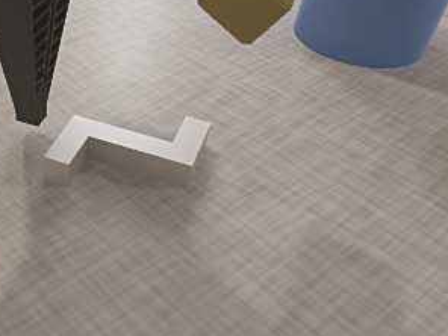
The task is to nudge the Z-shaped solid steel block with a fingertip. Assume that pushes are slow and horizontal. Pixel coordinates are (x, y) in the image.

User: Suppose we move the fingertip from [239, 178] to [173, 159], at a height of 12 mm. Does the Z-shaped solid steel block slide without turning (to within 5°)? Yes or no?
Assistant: Yes
